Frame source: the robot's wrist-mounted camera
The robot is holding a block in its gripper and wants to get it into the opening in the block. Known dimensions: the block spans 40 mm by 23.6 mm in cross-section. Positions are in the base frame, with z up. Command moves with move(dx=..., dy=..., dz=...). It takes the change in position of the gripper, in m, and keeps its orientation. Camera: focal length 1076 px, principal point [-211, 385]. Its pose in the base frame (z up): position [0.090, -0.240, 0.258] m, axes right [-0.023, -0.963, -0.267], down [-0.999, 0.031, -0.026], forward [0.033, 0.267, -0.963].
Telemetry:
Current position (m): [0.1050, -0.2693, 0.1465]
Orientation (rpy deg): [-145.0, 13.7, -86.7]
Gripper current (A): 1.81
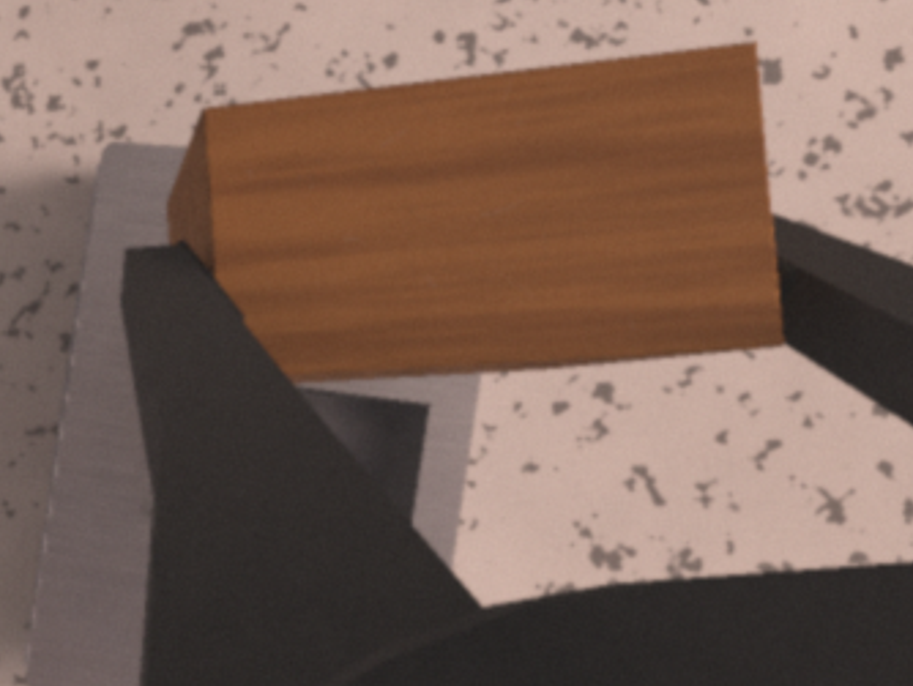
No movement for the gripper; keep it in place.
move(dx=0.0000, dy=0.0000, dz=0.0000)
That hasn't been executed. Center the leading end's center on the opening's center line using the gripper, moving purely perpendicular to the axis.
move(dx=-0.0258, dy=-0.0041, dz=0.0000)
